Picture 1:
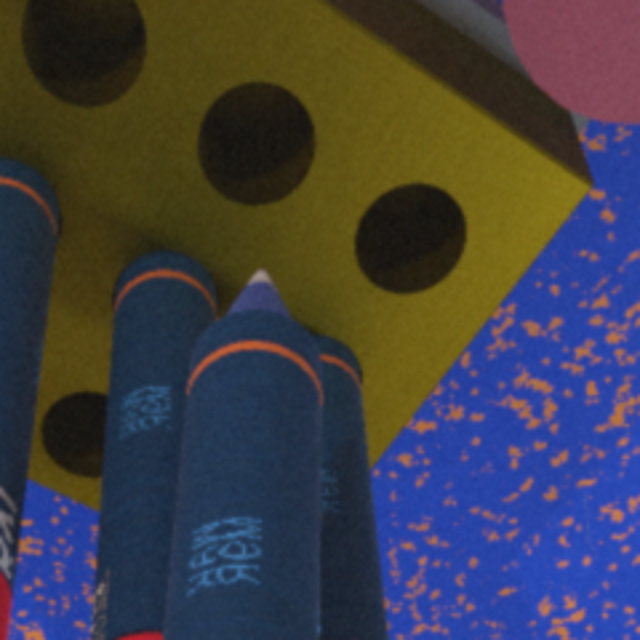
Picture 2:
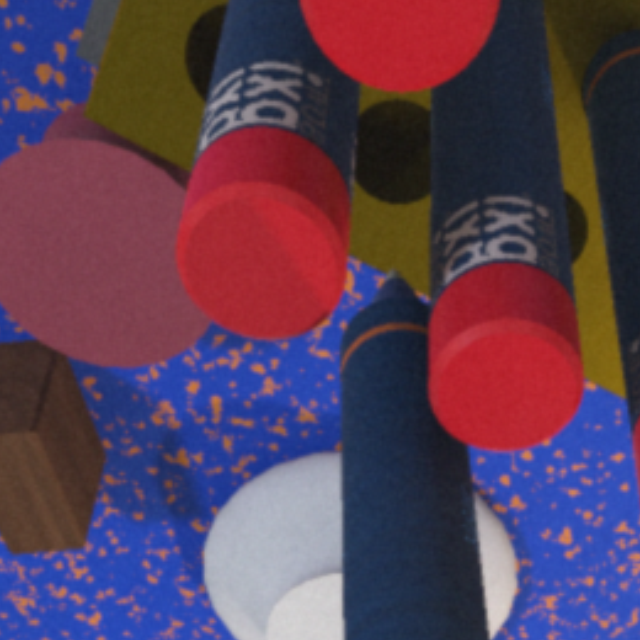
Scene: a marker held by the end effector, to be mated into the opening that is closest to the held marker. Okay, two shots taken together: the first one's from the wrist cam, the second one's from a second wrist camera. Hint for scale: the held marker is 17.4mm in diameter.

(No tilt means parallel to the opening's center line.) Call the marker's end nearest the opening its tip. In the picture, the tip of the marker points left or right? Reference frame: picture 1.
right
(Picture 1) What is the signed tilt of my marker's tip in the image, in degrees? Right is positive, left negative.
3°
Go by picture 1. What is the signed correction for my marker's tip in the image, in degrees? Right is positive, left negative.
-3°
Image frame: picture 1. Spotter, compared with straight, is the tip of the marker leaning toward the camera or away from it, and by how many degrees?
Toward the camera, 2°
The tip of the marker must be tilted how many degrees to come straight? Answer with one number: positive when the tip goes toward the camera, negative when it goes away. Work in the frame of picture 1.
-2°
